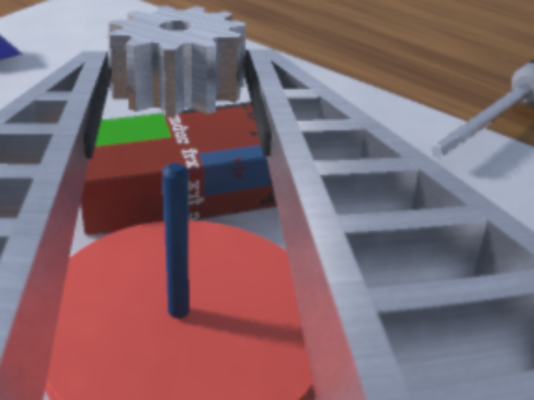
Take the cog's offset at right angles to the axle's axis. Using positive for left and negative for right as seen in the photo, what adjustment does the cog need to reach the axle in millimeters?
+1 mm
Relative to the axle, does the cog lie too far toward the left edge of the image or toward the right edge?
It lies too far toward the right edge.
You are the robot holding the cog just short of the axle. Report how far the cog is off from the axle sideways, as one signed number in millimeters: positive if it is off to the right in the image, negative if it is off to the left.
+1 mm
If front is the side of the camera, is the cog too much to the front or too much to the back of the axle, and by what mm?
Too much to the front, 5 mm.
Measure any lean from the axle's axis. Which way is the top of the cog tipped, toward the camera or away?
away
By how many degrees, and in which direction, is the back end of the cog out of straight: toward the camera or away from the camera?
6.4°, away from the camera
